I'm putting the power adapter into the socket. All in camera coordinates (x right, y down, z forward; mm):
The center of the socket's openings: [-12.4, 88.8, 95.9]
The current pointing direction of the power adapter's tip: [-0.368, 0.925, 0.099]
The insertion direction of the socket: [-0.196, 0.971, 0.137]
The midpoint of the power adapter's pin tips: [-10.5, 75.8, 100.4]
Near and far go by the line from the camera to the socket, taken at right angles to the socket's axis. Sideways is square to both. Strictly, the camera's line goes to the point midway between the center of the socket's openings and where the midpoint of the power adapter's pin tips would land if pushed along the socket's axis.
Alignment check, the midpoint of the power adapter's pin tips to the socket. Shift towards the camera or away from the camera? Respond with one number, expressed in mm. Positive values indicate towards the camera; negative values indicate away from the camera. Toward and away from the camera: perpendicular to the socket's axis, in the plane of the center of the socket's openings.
6
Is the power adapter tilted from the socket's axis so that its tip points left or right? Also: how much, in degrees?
10° left
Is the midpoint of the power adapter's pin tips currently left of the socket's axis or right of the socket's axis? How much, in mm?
1 mm left
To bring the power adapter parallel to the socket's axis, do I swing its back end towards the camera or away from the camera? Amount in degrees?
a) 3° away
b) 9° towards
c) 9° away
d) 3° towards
d
